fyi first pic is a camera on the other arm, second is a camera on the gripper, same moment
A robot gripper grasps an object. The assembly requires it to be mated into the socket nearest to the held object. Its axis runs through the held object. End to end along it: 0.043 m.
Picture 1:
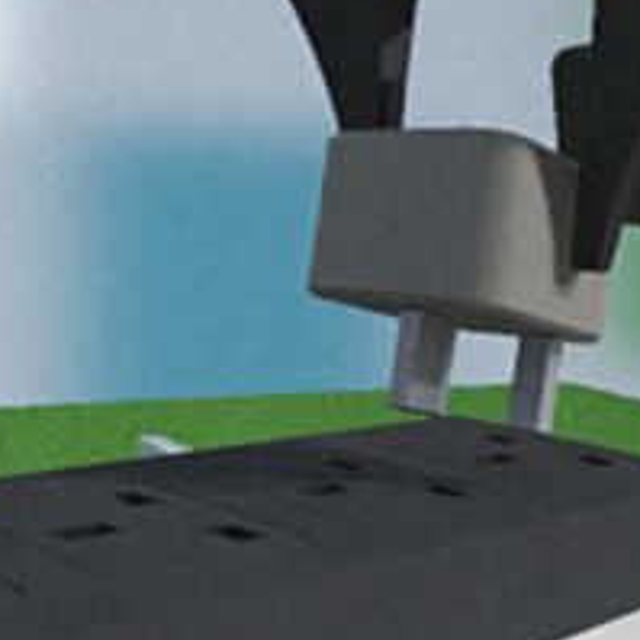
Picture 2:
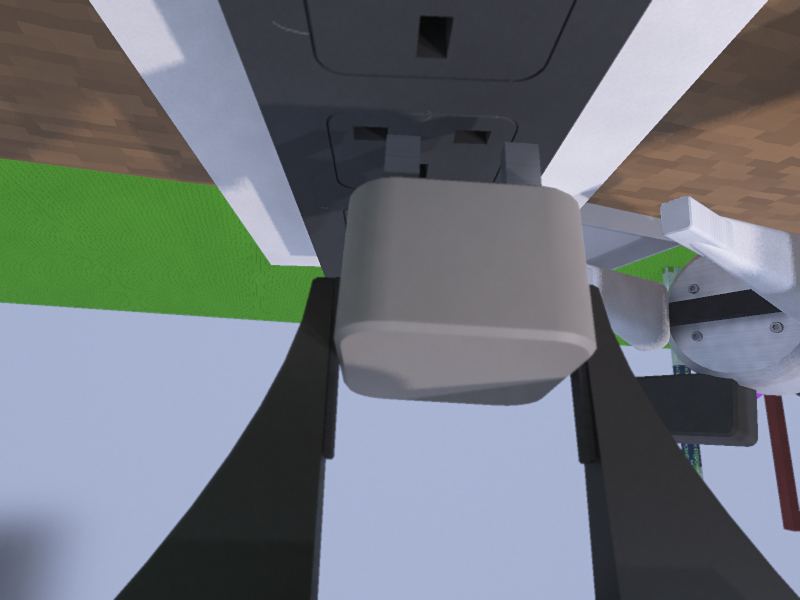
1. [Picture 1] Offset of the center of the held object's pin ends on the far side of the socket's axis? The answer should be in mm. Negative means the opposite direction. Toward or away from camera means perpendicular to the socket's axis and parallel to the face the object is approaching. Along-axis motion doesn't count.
+5.2
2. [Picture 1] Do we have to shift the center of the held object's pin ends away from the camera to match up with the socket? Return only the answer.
no
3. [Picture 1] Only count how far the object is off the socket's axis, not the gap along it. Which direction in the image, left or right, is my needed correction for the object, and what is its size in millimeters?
Left, 13.1 mm
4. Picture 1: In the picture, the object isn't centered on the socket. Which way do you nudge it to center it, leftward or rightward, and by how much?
Leftward, 13.1 mm
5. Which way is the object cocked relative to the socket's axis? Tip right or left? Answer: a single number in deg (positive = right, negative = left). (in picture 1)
-5
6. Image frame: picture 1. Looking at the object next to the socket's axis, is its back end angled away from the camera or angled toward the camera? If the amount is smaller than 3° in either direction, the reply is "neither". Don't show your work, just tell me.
away
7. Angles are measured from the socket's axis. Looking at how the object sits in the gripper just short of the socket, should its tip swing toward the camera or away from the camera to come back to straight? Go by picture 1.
Its tip should swing 10° away from the camera.
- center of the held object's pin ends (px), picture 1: [439, 417]
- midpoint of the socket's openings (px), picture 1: [353, 484]
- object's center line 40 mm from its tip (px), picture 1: [474, 174]
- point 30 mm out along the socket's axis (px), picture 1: [364, 297]
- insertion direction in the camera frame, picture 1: [-0.01, 0.98, 0.22]
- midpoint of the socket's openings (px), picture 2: [418, 157]
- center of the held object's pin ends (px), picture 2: [454, 176]
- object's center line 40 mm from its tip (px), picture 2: [453, 361]
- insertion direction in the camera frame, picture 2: [0.02, -0.97, 0.24]
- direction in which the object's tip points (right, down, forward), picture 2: [0.05, -0.90, 0.42]
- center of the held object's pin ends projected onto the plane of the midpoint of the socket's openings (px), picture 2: [454, 129]
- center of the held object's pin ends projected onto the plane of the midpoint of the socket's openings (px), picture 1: [434, 483]
